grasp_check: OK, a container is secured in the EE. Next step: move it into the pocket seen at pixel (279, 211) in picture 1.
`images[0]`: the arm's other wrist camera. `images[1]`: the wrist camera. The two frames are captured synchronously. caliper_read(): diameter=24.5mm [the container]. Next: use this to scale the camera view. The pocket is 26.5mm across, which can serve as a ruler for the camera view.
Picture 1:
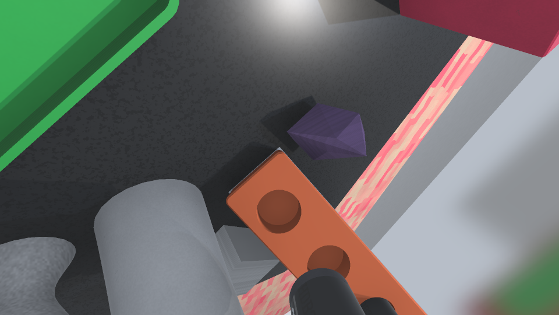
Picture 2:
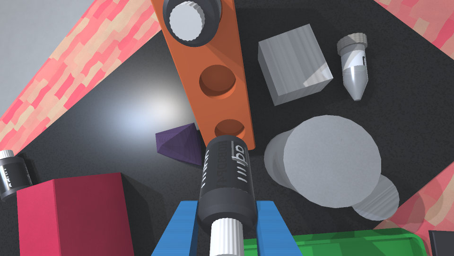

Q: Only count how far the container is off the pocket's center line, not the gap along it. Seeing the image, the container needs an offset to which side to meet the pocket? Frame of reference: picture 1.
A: The left
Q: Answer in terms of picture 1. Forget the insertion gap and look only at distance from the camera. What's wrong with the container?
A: Too far from the camera.
